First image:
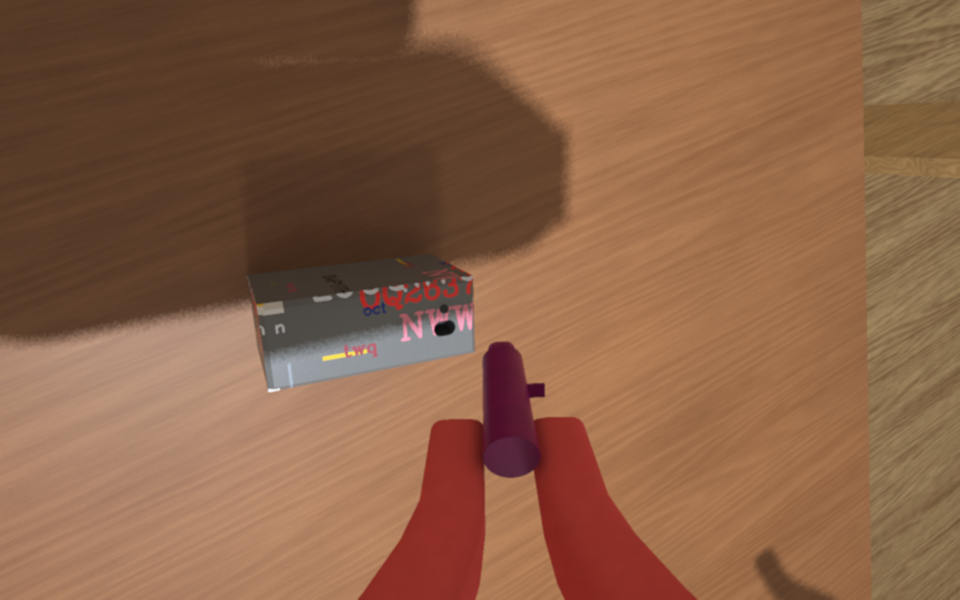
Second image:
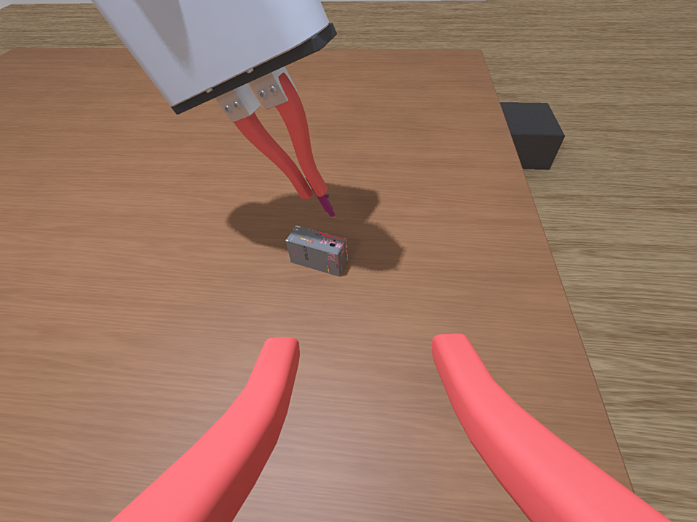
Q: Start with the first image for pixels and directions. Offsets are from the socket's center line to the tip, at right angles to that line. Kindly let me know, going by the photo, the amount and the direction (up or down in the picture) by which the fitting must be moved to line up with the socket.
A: Down, 5 mm
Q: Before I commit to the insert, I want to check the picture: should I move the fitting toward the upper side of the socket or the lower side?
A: Move it toward the lower side in the picture.
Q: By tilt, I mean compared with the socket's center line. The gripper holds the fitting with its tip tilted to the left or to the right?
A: The tip is tilted to the right.
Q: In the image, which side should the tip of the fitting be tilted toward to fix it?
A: Left
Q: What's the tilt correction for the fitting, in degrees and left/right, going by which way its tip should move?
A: 24.7° left
